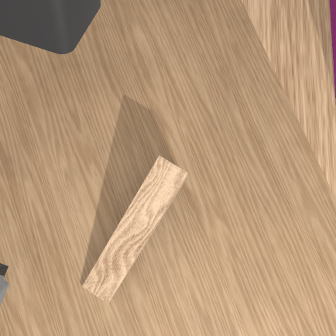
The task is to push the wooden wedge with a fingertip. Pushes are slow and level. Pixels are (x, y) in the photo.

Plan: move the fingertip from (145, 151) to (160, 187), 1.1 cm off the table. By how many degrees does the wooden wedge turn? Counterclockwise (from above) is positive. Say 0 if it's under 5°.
-19
